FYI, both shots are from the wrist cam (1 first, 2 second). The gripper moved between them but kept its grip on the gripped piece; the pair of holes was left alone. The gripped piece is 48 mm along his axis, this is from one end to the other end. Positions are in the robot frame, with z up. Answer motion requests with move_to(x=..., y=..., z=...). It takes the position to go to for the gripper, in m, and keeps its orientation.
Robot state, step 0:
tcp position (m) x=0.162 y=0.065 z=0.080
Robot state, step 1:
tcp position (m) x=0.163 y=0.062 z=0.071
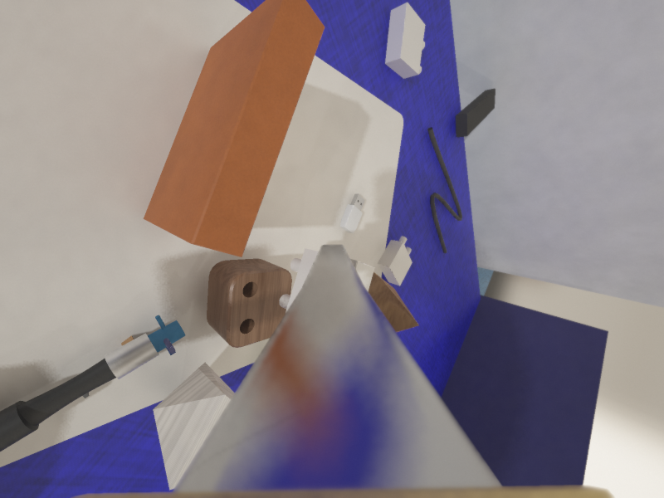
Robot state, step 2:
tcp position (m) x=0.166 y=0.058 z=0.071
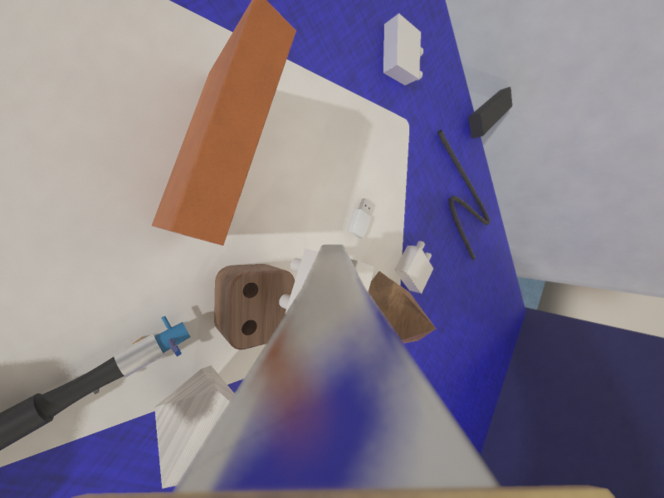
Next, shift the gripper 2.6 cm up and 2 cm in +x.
move_to(x=0.186, y=0.058, z=0.097)
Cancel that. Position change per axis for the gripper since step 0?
x=0.004 y=-0.007 z=-0.009
